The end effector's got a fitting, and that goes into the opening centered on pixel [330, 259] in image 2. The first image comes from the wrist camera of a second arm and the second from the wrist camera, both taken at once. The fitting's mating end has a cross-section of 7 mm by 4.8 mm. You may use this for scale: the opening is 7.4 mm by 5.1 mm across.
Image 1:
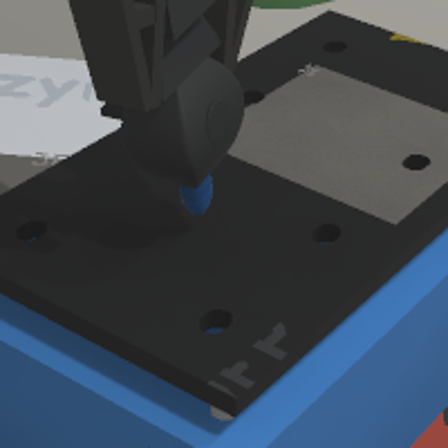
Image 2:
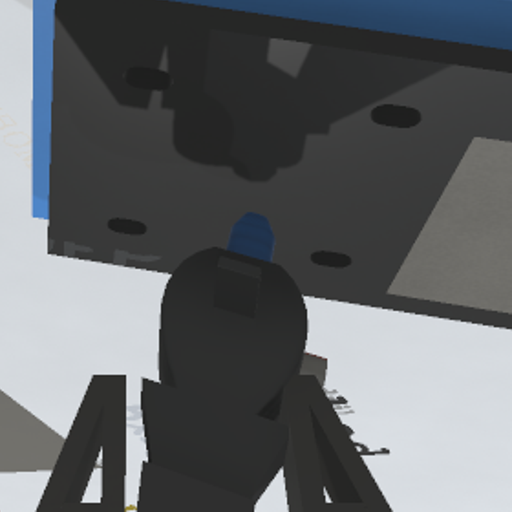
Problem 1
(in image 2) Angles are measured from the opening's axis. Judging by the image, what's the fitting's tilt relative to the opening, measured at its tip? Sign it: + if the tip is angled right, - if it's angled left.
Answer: 9°
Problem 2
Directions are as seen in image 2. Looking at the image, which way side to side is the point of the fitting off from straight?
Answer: Right
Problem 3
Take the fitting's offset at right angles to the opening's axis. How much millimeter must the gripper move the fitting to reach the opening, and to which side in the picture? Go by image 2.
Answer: 12.1 mm to the right
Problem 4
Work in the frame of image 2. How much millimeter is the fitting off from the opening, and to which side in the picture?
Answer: 12.1 mm to the left
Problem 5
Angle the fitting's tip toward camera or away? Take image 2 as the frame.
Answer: toward
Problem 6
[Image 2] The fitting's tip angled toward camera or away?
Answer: away
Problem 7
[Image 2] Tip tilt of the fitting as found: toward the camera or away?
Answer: As found, the tip is tilted 8° away from the camera.
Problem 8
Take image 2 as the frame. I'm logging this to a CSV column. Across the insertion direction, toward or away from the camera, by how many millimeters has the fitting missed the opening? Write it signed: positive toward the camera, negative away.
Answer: 21.7
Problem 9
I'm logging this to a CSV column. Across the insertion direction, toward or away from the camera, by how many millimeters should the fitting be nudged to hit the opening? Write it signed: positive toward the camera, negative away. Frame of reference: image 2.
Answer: -21.7
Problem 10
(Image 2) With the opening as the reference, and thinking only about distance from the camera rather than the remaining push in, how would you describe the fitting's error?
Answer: Closer to the camera than the target
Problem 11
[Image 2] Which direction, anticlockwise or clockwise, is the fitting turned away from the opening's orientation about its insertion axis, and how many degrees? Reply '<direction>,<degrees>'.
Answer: anticlockwise,6
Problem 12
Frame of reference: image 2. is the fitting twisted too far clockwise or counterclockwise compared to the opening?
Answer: counterclockwise
